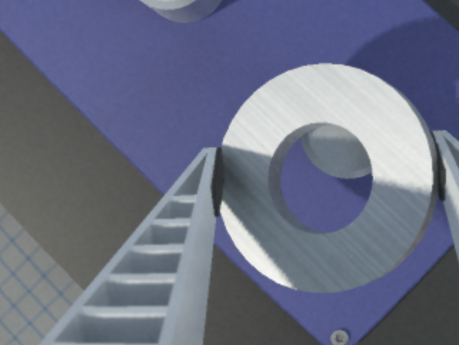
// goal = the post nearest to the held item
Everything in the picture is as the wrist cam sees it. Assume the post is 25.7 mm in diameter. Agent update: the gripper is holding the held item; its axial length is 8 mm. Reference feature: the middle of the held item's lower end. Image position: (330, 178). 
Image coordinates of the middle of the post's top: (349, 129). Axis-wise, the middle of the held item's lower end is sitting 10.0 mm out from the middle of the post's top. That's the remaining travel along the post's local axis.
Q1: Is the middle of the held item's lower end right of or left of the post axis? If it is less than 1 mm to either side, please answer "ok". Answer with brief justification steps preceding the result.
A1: Leading end at (330, 178), post at (349, 129)
Gap along the axis ≈ 10.0 mm
Pushed straight on, it lands at (329, 175)
Its miss has a component of 19.5 px left
Scale that way ≈ 3.83 px/mm
Offset = 19.5 / 3.83 = 5.1 mm
So: Left
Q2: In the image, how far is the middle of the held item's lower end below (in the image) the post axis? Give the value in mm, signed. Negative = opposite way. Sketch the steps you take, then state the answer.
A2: Leading end at (330, 178), post at (349, 129)
Gap along the axis ≈ 10.0 mm
Pushed straight on, it lands at (329, 175)
Its miss has a component of 45.8 px down in the image
Scale that way ≈ 3.84 px/mm
Offset = 45.8 / 3.84 = 11.9 mm
So: 11.9
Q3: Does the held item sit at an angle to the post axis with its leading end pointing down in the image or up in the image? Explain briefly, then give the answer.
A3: Leading end at (330, 178)
10 mm back along its center line: (316, 177)
If it were straight, that would be at (331, 181)
The difference has a component of 3.8 px up in the image
At about 4.24 px/mm, that's 3.8 / 4.24 = 0.9 mm
Its tail end leans asin(0.9 / 10) = 5° that way, so its leading end points down in the image
So: Down
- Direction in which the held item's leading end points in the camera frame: [0.48, 0.19, 0.86]
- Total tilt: 21°
